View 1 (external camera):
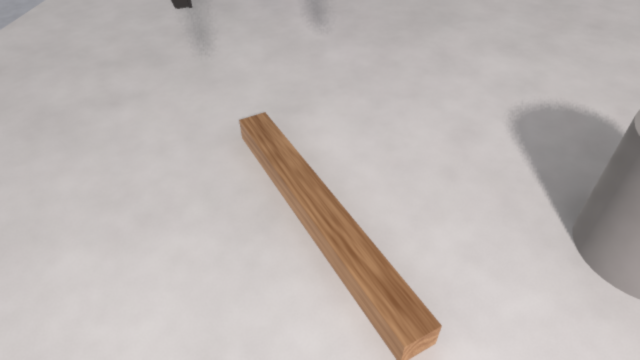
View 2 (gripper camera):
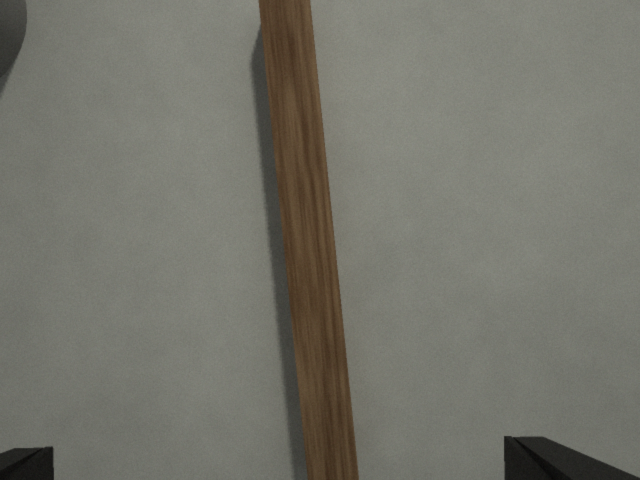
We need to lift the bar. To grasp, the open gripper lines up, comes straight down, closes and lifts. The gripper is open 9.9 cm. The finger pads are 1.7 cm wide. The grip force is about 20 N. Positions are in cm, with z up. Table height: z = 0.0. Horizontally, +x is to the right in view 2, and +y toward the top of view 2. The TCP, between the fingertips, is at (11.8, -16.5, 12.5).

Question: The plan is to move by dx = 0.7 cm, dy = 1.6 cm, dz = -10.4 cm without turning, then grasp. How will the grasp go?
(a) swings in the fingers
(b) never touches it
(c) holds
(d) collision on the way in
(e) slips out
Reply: b

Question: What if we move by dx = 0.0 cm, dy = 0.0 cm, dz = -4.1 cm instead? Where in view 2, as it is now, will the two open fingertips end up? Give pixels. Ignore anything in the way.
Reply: (123, 421) and (456, 413)

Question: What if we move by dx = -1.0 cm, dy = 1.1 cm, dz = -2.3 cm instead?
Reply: (60, 403) and (437, 395)

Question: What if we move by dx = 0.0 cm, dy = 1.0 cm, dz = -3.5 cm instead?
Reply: (114, 394) and (462, 386)

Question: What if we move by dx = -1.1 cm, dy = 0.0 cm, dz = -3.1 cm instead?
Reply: (71, 433) and (427, 425)
